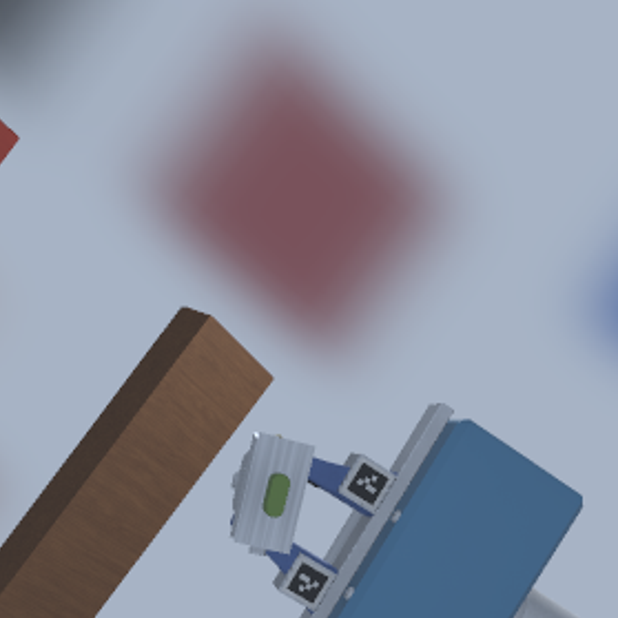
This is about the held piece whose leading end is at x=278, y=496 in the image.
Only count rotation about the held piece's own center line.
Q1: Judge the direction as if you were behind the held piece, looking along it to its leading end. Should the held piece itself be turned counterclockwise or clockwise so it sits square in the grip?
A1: Counterclockwise
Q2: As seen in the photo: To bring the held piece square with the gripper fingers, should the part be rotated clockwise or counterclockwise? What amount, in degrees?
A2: Clockwise, 18°
